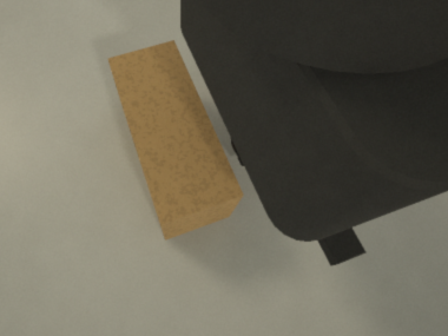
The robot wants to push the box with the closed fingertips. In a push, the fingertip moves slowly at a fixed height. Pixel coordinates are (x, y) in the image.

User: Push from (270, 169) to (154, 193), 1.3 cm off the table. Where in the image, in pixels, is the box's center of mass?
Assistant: (169, 139)

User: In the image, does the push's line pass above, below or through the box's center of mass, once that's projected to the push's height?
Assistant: Below it

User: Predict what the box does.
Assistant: It slides, and turns clockwise by about 40° (seen from above).
